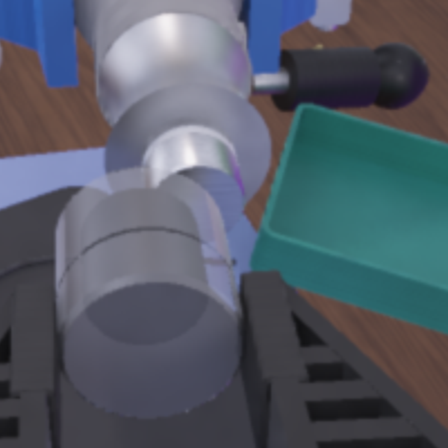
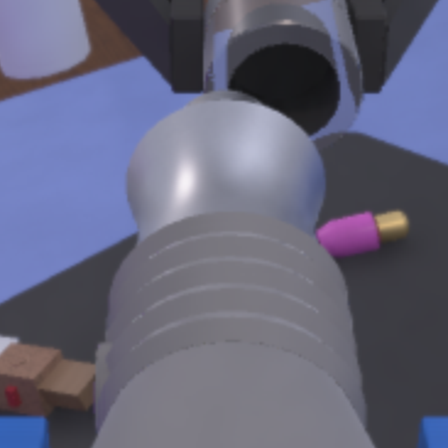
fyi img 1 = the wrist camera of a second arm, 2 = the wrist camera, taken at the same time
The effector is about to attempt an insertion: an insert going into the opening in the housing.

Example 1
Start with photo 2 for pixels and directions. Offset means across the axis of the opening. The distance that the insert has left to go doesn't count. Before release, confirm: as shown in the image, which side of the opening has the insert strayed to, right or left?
Left
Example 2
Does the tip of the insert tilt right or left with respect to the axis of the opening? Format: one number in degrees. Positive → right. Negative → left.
0
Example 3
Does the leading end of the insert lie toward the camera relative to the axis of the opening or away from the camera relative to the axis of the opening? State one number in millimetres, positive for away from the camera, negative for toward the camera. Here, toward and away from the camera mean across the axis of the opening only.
0.5
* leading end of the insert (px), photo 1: (196, 206)
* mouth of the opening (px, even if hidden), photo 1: (139, 237)
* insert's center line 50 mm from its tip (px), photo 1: (167, 49)
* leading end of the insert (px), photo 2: (224, 133)
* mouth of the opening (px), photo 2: (284, 94)
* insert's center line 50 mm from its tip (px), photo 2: (230, 396)
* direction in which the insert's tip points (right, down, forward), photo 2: [0.00, -0.49, 0.87]
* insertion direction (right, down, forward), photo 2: [0.00, -0.49, 0.87]
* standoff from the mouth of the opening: 8.6 mm
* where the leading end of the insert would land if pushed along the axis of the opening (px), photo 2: (223, 101)
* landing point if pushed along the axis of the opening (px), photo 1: (202, 241)
